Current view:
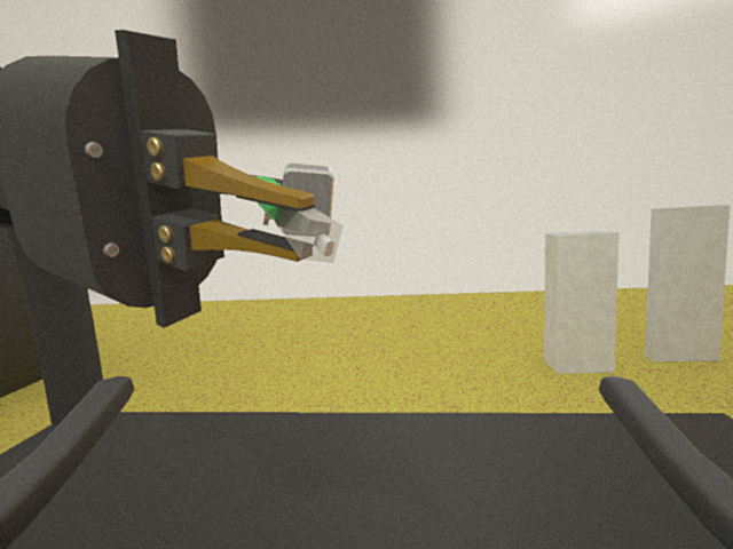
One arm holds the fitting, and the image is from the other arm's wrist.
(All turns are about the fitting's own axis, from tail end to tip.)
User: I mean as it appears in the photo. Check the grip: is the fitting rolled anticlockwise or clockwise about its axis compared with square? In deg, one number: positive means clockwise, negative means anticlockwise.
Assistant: 13
